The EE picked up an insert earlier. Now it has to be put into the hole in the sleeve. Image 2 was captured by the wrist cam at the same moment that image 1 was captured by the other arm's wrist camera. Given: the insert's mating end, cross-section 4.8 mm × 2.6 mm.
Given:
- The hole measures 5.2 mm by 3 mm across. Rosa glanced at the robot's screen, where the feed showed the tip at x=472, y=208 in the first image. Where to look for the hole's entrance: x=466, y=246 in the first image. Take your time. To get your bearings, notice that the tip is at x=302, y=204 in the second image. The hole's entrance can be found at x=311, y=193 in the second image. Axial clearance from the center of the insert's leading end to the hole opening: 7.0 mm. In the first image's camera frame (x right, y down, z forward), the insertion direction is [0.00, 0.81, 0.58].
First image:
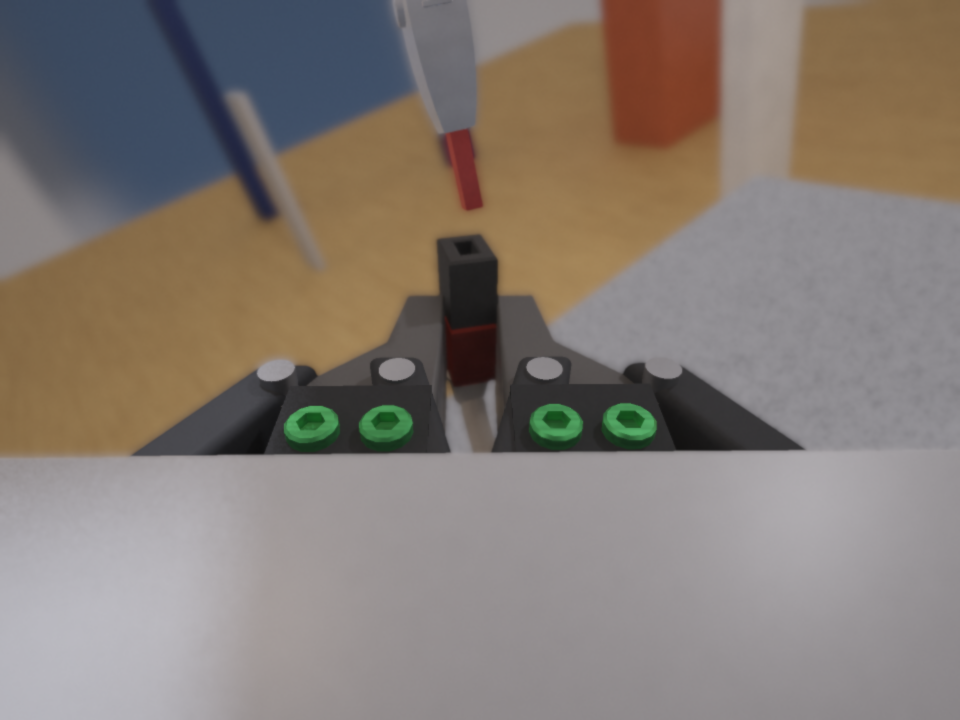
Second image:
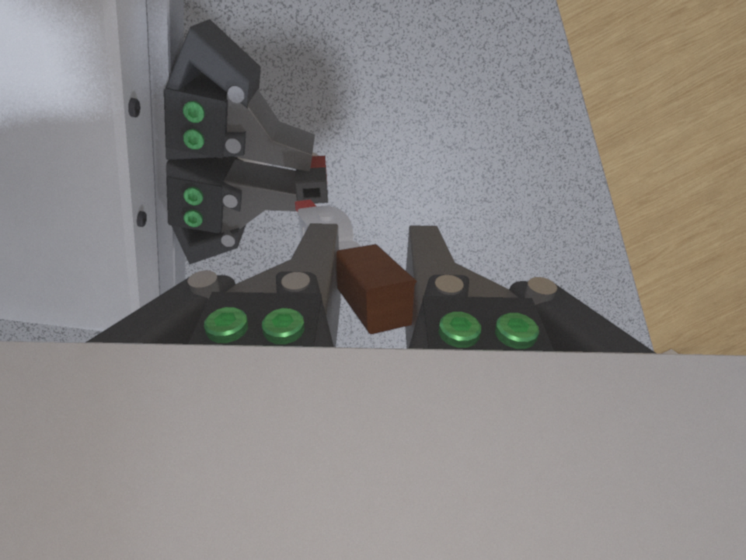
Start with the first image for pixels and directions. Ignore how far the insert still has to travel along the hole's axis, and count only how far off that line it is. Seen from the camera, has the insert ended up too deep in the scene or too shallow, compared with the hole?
Too shallow

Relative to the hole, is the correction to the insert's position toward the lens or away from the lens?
Away from the lens

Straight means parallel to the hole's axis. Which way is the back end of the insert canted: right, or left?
It's canted left.

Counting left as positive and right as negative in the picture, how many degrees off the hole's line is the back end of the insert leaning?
11°

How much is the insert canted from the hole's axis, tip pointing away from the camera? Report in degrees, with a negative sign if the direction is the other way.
-14

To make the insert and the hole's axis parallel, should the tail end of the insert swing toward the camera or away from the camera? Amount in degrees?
Toward, 14°

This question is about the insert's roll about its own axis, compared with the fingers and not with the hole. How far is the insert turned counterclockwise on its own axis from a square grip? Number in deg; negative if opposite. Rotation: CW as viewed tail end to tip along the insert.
+2

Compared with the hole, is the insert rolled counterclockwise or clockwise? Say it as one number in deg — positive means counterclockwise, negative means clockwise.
-2
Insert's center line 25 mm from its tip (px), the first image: x=431, y=14
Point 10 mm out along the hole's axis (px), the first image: x=464, y=182
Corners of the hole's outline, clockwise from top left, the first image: x=452, y=241, x=471, y=238, x=479, y=252, x=460, y=254
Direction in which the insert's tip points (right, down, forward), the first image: [0.21, 0.91, 0.36]
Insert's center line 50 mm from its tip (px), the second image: x=359, y=268
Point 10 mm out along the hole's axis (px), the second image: x=311, y=206
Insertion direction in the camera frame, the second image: [-0.10, -0.57, 0.82]
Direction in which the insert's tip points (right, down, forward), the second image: [-0.37, -0.41, 0.84]
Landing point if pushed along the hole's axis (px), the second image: x=303, y=194
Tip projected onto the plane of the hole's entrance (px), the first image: x=473, y=253

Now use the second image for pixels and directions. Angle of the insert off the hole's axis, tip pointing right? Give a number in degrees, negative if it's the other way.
-15

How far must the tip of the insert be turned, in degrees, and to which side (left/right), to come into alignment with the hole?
15 degrees, right
